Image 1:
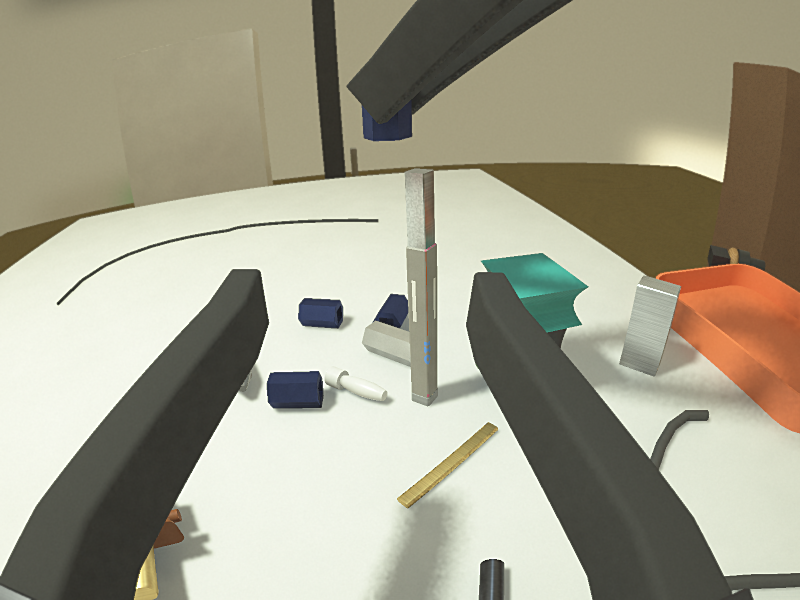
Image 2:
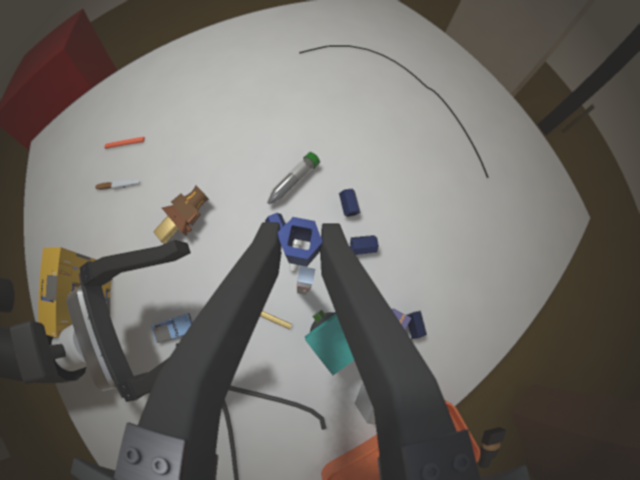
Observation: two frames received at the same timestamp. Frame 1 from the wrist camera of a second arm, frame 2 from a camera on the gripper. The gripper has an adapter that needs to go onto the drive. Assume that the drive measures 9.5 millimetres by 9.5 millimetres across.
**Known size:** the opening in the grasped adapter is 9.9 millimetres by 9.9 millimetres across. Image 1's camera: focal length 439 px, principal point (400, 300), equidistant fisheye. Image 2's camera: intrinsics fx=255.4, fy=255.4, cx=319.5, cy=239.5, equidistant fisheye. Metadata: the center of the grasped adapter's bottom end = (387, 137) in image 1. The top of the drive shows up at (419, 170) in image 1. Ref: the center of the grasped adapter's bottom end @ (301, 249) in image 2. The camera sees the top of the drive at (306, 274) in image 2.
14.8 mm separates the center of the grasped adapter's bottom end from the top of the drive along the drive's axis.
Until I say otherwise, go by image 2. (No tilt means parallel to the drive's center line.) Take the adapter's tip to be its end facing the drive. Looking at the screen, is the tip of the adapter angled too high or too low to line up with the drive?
Too high
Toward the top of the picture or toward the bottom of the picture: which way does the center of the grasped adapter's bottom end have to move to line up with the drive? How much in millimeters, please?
Down, 12 mm
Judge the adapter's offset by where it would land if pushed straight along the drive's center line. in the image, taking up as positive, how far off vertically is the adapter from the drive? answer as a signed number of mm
+12 mm
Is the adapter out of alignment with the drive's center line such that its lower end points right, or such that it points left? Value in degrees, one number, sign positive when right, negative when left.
2
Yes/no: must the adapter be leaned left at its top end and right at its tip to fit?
no
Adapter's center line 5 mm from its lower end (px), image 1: (387, 126)
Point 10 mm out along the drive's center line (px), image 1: (418, 148)
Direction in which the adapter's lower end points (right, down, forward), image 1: [0.03, 0.87, 0.50]
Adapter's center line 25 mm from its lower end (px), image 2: (300, 238)
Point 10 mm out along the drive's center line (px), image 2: (307, 272)
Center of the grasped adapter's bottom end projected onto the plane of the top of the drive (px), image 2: (300, 254)
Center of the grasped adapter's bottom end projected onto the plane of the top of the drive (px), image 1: (389, 171)
